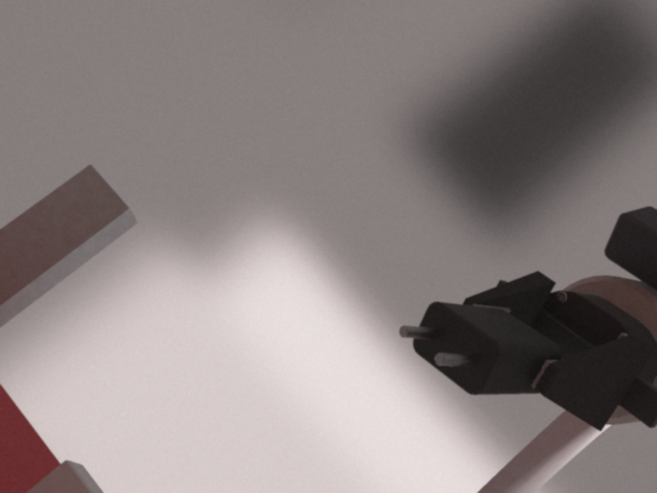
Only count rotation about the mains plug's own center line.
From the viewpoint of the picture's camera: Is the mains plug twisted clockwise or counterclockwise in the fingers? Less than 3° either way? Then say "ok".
Counterclockwise

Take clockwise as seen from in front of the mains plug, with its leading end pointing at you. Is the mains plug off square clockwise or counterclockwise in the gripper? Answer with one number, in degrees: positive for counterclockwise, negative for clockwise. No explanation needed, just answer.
4
